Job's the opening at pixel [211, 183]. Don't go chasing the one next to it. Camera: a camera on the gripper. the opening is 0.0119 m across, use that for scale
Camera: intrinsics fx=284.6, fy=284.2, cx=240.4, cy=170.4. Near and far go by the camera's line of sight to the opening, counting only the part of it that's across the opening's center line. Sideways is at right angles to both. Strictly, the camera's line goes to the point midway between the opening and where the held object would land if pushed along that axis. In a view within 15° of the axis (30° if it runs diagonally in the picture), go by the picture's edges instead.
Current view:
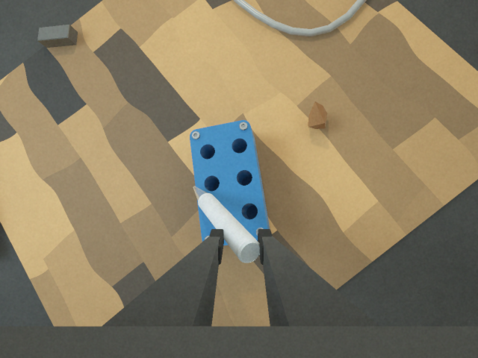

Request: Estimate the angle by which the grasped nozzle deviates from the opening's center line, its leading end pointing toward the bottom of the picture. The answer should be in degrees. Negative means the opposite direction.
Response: -8.1
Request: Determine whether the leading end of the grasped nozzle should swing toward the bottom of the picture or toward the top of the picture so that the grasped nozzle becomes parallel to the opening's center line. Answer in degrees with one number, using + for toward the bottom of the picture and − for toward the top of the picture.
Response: 8.1
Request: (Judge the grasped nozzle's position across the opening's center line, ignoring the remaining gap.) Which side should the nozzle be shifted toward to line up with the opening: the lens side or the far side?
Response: the lens side
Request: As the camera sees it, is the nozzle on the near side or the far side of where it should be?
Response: the far side
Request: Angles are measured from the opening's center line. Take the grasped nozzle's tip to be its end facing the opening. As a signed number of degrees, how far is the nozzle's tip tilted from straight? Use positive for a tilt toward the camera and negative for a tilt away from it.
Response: -39.7°
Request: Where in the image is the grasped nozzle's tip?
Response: [194, 187]
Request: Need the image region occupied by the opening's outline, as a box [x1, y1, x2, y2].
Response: [204, 175, 219, 191]
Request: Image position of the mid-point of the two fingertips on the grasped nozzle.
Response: [240, 236]
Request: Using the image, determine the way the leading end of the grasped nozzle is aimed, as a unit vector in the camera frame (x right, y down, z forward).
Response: [-0.40, -0.25, 0.88]
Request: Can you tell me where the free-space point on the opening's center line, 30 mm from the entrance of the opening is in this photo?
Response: [200, 177]
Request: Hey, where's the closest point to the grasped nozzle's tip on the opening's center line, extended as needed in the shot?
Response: [210, 182]
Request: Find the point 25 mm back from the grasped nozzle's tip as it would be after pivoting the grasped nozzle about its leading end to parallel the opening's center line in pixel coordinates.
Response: [183, 182]
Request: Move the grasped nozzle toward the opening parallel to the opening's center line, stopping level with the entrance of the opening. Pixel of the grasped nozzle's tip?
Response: [195, 187]
